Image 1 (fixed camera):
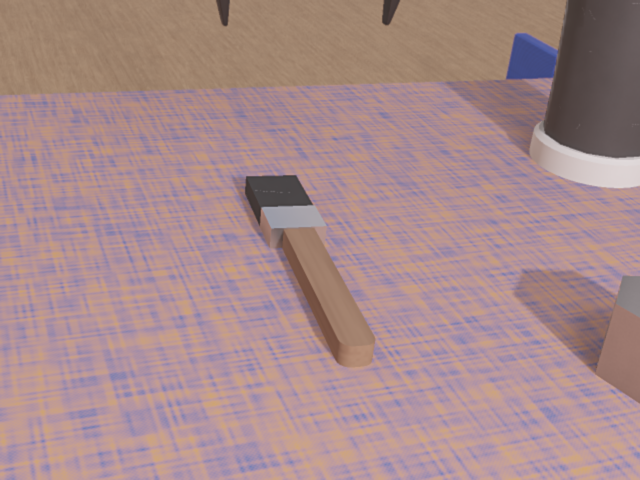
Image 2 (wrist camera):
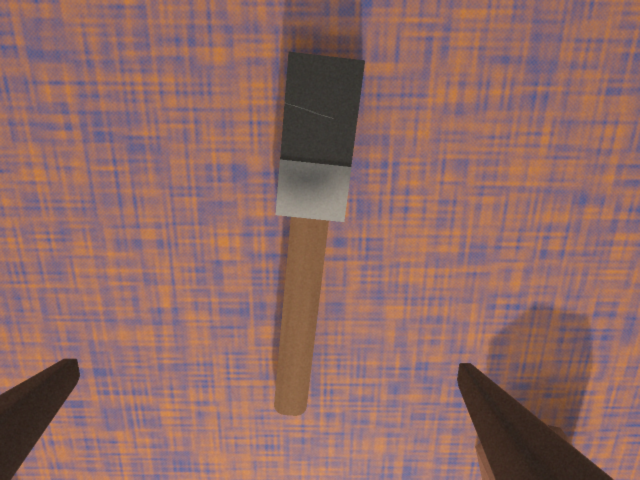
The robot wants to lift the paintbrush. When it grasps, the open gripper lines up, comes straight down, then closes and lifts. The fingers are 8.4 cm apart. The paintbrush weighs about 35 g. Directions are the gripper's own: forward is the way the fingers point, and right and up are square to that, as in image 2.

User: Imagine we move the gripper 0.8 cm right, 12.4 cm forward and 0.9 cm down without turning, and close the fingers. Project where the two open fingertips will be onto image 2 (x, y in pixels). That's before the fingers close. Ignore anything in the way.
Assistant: (226, 232) and (397, 234)

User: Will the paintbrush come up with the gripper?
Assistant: Yes

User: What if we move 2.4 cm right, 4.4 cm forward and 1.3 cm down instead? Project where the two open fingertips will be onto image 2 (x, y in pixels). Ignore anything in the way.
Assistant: (229, 322) and (486, 325)

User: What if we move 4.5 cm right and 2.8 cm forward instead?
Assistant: (288, 309) and (584, 313)

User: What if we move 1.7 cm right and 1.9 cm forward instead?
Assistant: (182, 325) and (501, 329)

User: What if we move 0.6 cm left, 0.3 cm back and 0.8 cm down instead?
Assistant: (50, 407) and (432, 411)
